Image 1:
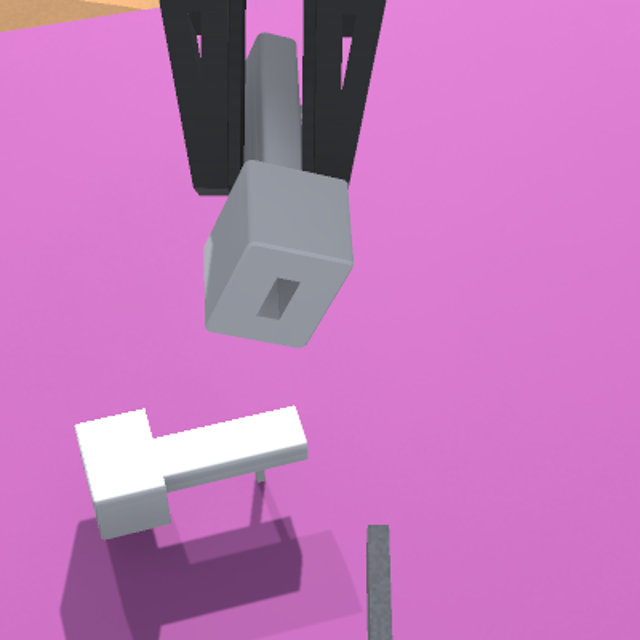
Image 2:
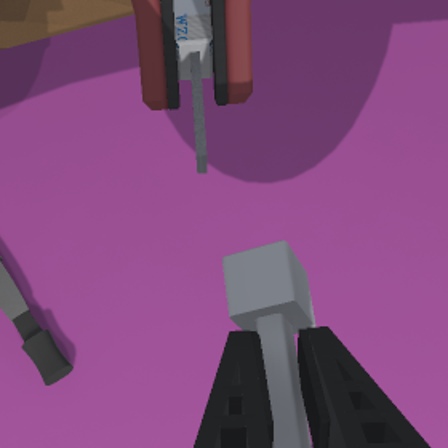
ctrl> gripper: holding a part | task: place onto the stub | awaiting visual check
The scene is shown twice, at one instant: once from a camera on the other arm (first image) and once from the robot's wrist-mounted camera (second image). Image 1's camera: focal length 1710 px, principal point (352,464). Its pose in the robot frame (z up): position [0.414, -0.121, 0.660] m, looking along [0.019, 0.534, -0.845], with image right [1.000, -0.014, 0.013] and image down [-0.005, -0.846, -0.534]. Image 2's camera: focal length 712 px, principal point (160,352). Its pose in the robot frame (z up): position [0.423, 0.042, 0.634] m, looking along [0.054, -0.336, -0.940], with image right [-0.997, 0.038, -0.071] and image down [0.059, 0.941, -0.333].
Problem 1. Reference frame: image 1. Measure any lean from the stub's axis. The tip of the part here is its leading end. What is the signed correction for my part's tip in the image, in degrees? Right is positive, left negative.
-3°

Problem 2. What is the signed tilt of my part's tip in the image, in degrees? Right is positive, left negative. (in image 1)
3°

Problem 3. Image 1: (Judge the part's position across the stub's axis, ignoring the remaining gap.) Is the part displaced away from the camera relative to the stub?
No

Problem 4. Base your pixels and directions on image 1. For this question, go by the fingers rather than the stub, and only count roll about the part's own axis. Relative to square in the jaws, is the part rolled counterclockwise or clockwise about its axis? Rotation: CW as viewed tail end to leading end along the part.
counterclockwise

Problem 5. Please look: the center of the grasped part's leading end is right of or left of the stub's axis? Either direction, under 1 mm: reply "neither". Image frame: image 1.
left

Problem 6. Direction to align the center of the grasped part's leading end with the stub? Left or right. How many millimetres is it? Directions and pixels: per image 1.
right, 10 mm

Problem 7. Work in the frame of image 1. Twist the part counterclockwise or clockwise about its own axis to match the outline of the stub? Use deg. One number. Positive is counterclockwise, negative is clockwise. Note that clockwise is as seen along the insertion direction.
-20

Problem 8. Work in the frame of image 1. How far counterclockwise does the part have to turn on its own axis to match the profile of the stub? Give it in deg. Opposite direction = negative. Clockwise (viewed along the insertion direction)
-20

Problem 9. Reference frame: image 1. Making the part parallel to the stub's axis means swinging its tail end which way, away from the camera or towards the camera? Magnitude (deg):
0°
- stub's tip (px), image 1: (377,540)
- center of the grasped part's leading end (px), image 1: (278,299)
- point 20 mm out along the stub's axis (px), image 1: (373,374)
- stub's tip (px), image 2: (202,164)
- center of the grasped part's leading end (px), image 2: (265,264)
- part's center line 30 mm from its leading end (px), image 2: (290,432)
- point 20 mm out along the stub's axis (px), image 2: (208,256)
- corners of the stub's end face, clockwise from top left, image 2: (196,156), (207,155), (207,173), (197,174)
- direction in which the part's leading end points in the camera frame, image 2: [-0.08, -0.94, 0.33]
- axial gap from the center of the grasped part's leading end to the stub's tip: 25 mm
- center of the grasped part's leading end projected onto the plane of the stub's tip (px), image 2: (253,142)
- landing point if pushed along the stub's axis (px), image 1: (275,509)

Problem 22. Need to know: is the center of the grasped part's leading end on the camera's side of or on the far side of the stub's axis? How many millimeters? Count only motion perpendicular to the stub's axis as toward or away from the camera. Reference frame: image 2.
camera's side, 5 mm
